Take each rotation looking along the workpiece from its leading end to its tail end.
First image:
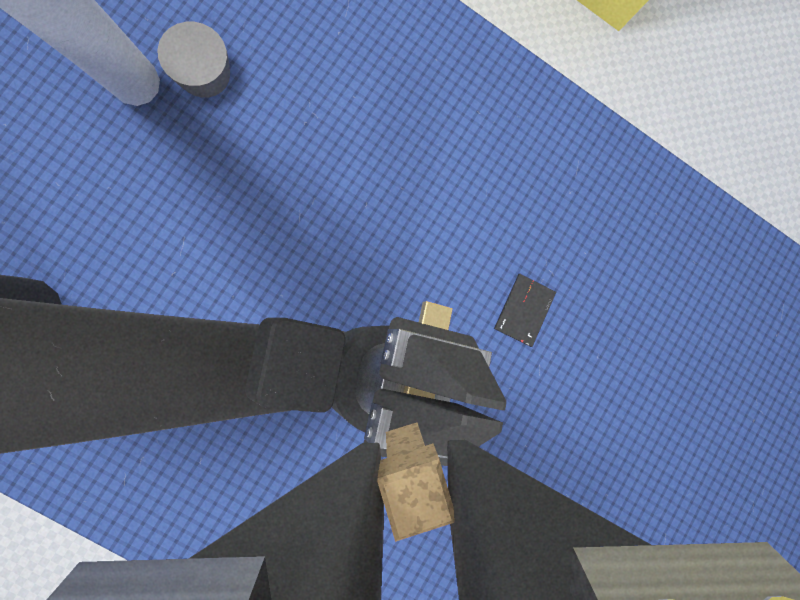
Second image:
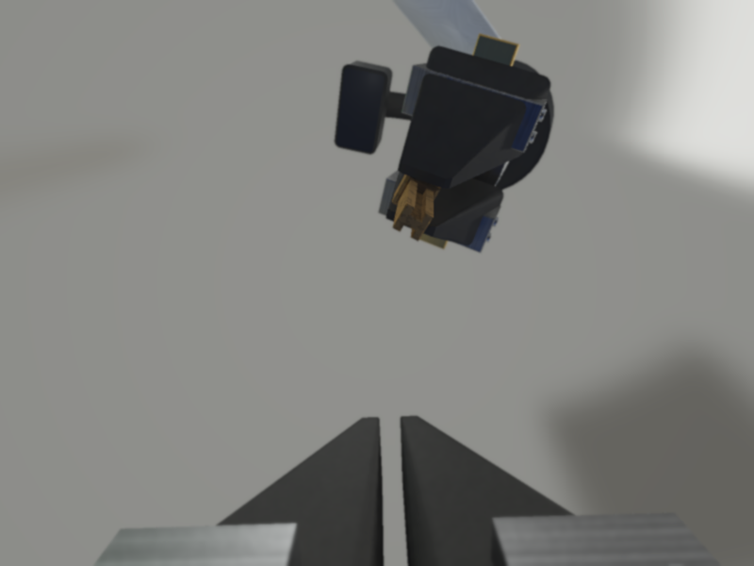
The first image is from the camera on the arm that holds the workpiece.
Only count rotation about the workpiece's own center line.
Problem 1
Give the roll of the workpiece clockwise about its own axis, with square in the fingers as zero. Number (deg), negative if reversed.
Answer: 14
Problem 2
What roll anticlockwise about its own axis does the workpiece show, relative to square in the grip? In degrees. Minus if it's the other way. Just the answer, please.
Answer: -14
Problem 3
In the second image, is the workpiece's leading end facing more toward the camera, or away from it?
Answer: toward
